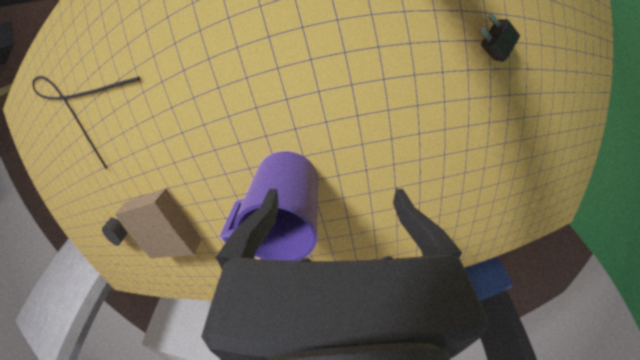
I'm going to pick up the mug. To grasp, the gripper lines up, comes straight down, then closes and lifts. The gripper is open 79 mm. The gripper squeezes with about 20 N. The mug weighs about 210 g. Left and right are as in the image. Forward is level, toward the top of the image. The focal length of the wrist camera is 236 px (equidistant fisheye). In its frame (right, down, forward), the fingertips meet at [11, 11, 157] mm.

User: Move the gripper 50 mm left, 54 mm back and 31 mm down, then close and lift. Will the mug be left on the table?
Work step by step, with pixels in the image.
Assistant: Open fingertips: [237, 222] and [321, 224]
Their height above the table: 73 mm
Way in: clear.
The fingers overlap it by 20 mm from their tips.
Width at the pads: 72 mm
Once gripped, the pads press on it head-on.
Weight: about 210 g
Center of mass: [277, 201], 5 mm horizontally from the middle of where it's gripped
The pads can hold that.
Answer: No
